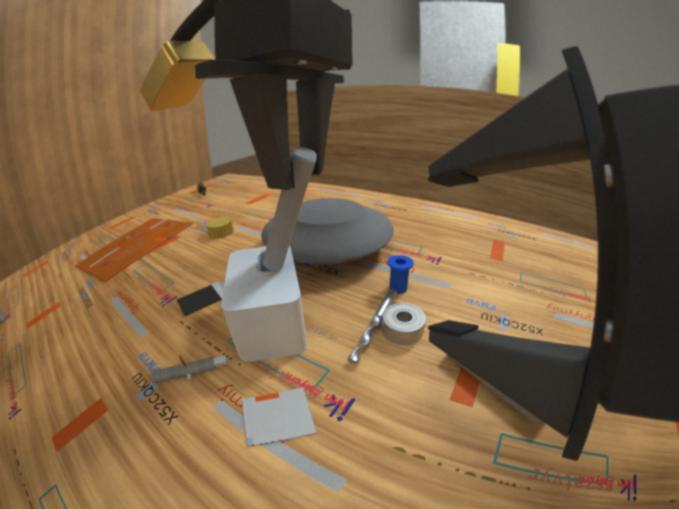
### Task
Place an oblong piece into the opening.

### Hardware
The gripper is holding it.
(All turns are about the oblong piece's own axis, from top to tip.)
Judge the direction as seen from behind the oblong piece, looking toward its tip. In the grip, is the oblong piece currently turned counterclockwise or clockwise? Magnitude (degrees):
25.3 deg counterclockwise
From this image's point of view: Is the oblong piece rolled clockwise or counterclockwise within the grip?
Counterclockwise
